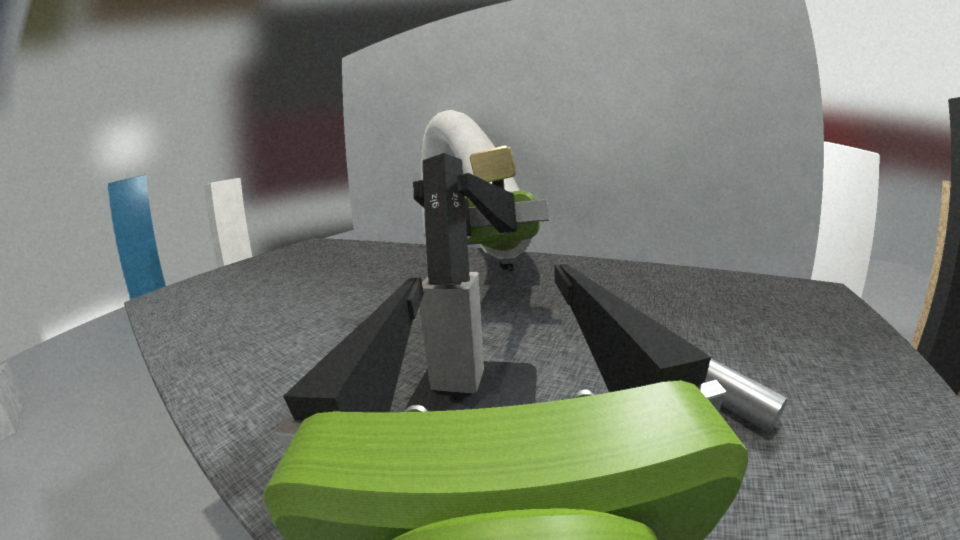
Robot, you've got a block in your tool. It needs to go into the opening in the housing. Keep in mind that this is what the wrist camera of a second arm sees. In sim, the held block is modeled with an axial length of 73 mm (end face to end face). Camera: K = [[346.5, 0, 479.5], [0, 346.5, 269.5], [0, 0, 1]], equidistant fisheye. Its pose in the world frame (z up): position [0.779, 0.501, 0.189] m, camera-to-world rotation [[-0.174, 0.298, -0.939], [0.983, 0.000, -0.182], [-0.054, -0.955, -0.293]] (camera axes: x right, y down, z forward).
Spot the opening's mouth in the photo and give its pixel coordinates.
(448, 279)
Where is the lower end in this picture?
(449, 282)
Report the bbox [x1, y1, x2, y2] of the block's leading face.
[429, 281, 469, 284]
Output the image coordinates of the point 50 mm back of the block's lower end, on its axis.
(444, 196)
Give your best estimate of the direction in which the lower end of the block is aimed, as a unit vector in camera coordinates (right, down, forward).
[0.07, 1.00, -0.02]
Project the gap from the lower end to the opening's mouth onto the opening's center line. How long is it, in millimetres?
3.6 mm
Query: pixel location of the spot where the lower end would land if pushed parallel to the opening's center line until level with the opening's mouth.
(450, 288)
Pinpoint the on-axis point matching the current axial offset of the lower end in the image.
(448, 274)
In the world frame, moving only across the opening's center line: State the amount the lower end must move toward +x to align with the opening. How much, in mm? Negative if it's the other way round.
-15.7
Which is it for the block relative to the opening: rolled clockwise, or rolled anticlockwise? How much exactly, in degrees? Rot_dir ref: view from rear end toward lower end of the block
Clockwise, 22.3°
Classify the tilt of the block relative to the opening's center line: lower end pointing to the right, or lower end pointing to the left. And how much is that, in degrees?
Left, 1.0°
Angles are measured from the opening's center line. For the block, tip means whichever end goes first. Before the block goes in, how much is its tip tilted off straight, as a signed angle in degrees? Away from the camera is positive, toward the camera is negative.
-18.1°
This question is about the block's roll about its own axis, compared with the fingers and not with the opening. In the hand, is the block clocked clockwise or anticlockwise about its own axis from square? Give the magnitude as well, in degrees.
Clockwise, 20.4°
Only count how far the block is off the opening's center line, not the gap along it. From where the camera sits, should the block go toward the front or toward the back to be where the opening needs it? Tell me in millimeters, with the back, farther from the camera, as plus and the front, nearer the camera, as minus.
+16.4 mm
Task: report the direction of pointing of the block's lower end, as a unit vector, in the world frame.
[0.30, 0.07, -0.95]
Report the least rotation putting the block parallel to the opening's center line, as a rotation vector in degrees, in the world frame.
[-4, 18, 0]
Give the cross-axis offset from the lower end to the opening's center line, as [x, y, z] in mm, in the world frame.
[-15.7, -4.9, 0.0]
